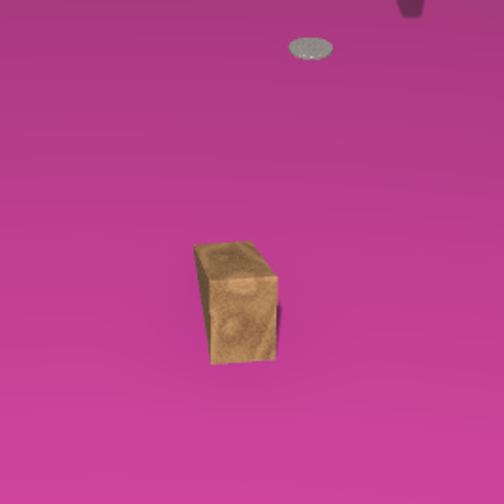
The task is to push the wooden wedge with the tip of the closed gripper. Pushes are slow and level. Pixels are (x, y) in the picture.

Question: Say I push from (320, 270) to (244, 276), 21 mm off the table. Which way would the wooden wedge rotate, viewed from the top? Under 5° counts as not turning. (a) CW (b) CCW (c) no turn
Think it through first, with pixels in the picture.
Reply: In the picture, it goes mostly left.
The center of mass is at (235, 292). Projected to the push's height, it's at (235, 276).
The push's line passes through the center of mass.
Pushing left, through the center of mass, slides it with almost no turn.
Answer: c
